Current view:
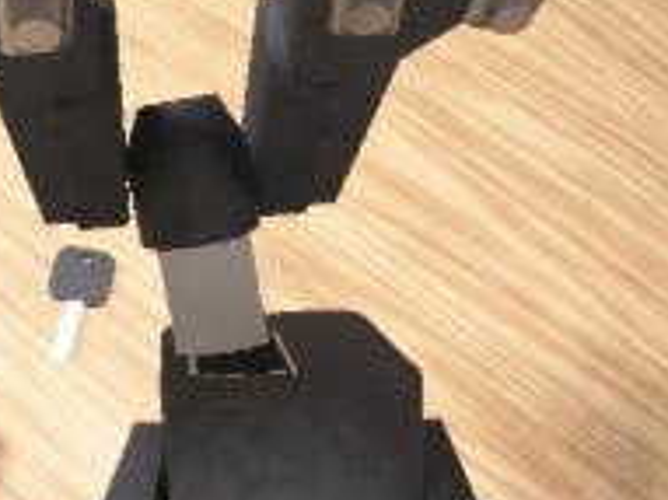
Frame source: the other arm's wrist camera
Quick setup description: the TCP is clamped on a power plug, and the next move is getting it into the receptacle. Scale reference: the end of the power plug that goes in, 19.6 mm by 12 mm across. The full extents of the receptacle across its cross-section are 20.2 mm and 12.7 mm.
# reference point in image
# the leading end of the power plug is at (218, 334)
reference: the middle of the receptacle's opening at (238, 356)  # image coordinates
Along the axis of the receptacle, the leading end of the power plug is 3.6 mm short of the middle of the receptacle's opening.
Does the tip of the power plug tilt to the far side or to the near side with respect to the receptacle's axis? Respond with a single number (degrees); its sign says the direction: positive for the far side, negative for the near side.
+0.8

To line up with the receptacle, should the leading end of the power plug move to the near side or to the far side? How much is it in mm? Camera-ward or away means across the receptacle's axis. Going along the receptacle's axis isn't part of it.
1.1 mm to the far side

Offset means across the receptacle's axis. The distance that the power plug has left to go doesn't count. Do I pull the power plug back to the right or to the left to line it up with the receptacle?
right

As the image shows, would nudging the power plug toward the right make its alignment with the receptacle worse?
No

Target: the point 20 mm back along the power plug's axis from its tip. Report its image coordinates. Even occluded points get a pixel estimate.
(193, 194)

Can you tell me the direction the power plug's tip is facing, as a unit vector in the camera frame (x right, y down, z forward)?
[0.16, 0.96, 0.24]

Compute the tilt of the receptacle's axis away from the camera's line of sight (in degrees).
74.8

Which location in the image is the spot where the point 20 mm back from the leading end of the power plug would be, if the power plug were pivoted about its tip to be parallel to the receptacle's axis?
(209, 192)

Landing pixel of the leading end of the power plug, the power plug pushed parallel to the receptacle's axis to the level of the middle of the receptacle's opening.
(220, 359)

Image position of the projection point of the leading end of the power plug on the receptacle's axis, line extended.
(236, 331)
